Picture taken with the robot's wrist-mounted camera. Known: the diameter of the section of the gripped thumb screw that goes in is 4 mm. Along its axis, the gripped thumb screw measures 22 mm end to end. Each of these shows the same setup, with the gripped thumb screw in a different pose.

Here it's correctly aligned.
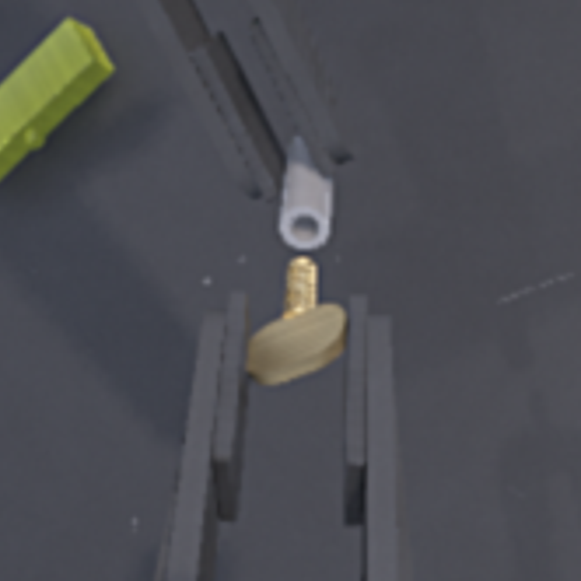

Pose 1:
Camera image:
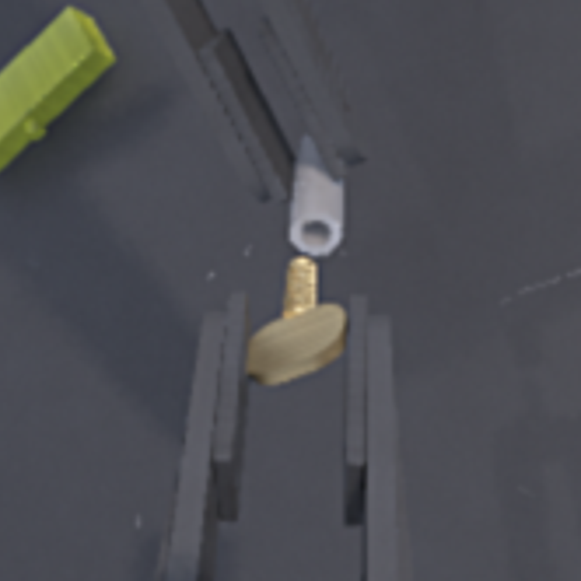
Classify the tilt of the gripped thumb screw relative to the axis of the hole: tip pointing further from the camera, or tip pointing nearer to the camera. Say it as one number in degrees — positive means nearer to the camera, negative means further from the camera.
-1.0
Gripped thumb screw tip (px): (302, 269)
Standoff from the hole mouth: 0.0058 m

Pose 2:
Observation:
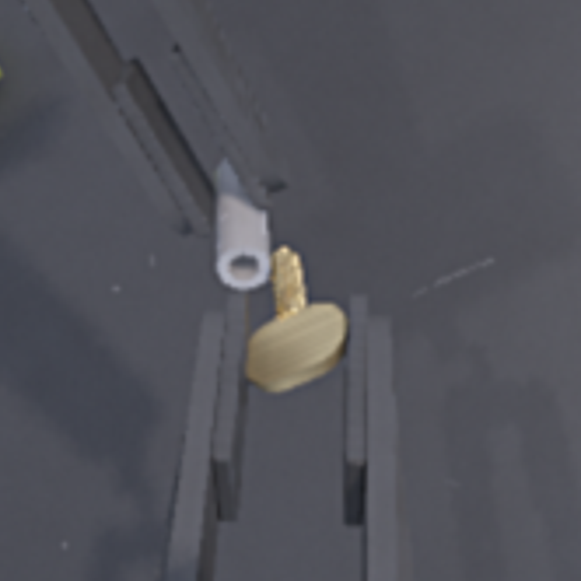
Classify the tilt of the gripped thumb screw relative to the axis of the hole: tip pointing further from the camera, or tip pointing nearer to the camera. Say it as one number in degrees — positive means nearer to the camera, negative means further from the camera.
5.1
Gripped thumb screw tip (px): (283, 260)
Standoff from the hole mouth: 0.0003 m

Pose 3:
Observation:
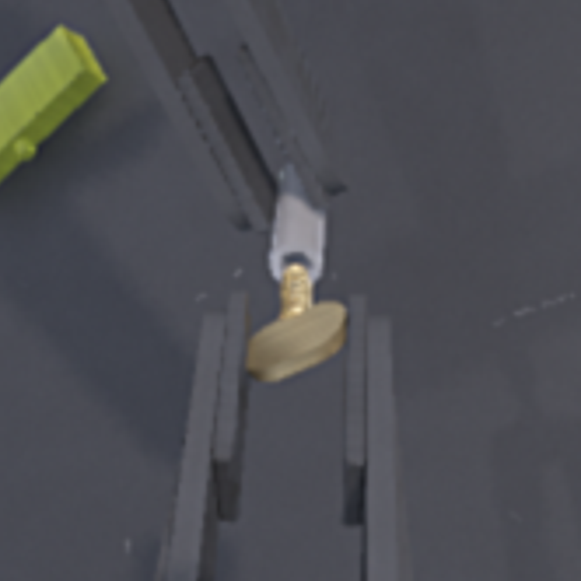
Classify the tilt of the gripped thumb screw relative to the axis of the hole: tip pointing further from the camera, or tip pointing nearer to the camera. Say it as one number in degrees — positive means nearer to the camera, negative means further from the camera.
-6.4
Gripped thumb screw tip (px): (295, 277)
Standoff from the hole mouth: 0.0011 m

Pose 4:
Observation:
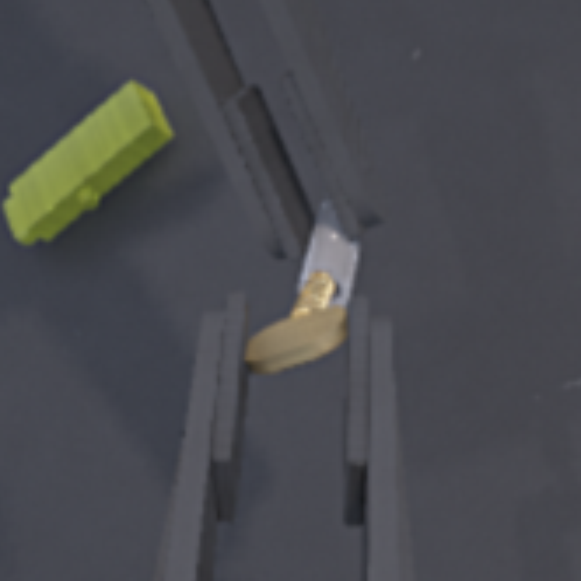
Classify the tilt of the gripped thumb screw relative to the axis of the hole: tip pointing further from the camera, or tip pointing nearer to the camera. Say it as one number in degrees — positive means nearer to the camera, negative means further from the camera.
-4.3
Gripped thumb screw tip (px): (320, 284)
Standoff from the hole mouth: 0.0006 m

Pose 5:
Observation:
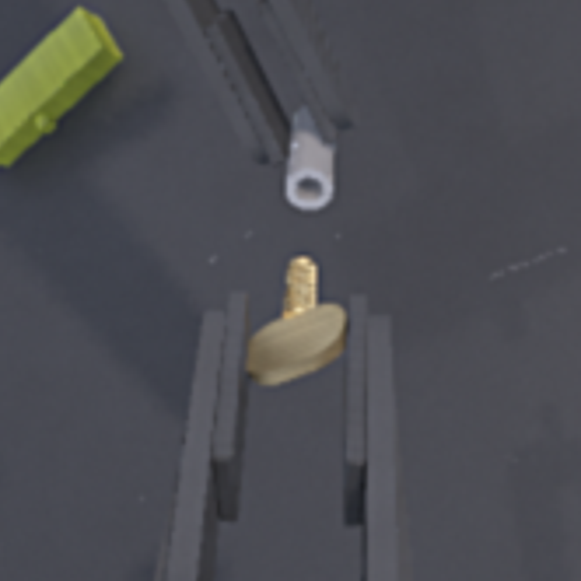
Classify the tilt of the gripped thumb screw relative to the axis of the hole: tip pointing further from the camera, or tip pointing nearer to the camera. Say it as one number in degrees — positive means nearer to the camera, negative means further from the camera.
0.0
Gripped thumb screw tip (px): (302, 269)
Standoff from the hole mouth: 0.0255 m

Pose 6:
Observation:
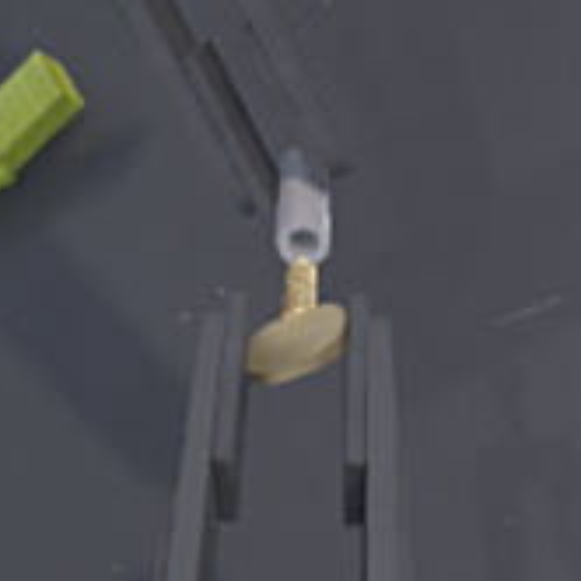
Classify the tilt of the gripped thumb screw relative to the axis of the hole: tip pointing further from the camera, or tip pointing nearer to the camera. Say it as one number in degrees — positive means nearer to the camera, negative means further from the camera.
2.3
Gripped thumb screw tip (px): (302, 269)
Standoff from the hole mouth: 0.0023 m

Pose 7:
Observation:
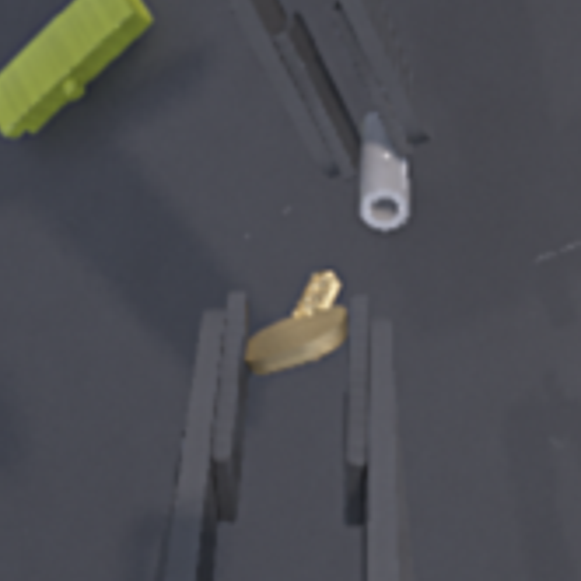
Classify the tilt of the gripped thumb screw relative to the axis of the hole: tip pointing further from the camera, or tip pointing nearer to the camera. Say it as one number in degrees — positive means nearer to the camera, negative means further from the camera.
-13.6
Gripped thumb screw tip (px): (324, 284)
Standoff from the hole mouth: 0.0184 m
